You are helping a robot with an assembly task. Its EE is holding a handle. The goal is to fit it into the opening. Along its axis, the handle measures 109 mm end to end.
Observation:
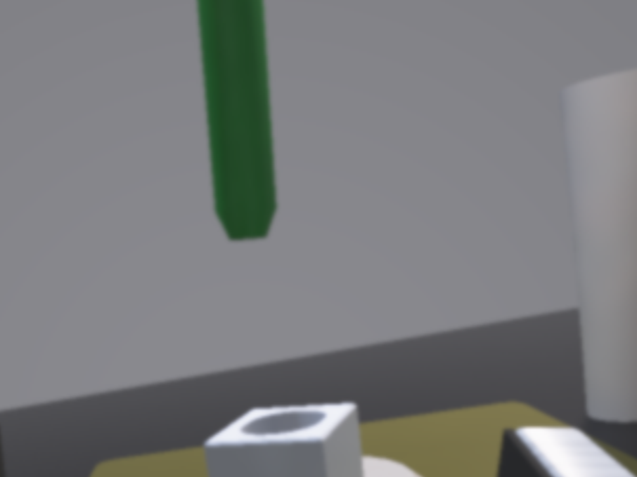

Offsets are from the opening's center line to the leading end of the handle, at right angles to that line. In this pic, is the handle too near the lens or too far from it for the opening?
Too near
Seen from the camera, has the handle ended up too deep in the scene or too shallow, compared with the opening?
Too shallow
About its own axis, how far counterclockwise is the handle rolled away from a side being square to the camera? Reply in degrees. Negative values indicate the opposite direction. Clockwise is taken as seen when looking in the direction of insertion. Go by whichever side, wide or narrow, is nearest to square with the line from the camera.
-24
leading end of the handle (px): (248,239)
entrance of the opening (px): (283,422)
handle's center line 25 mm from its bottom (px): (233,46)
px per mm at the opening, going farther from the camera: 1.4
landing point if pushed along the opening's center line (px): (273,427)
